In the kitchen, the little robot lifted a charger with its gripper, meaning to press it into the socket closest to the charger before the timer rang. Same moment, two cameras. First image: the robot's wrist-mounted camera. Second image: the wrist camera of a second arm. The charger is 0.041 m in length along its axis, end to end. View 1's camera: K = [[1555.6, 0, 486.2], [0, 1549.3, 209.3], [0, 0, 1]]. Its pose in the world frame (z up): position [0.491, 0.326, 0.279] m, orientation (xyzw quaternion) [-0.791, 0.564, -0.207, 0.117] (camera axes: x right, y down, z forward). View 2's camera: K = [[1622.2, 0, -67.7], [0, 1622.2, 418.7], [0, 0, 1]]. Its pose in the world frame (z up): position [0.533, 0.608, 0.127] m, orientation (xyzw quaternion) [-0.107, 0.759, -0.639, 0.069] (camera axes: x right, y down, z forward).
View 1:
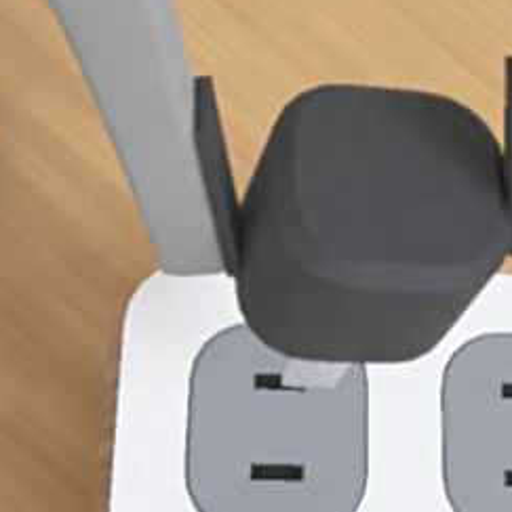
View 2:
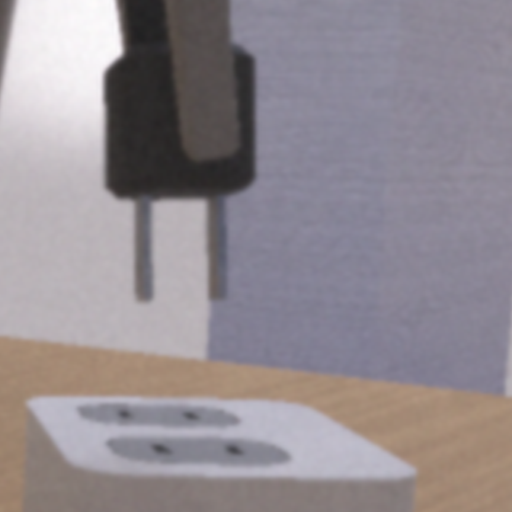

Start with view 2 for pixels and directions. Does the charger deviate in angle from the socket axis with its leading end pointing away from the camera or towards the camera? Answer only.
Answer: Towards
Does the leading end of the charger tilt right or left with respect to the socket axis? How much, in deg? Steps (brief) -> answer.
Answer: Leading end at (181, 301)
20 mm back along its center line: (179, 182)
If it were straight, that would be at (187, 181)
The difference has a component of 8.8 px left
At about 6.04 px/mm, that's 8.8 / 6.04 = 1.5 mm
Its back end leans asin(1.5 / 20) = 4° that way, so its leading end points right
So: Right, 4 degrees
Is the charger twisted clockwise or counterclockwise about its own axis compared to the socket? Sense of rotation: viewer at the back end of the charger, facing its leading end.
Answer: Counterclockwise
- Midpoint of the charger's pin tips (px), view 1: (304, 333)
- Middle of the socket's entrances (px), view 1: (278, 426)
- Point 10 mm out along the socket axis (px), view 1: (284, 403)
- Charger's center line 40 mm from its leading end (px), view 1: (395, 183)
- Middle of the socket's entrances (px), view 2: (197, 450)
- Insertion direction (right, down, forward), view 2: [-0.03, 0.98, 0.17]
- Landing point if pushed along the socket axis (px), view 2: (172, 448)
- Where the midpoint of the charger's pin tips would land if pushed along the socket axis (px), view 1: (288, 397)
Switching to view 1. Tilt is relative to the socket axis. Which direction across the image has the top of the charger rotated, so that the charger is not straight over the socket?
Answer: Right
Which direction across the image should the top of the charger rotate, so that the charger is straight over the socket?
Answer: Left
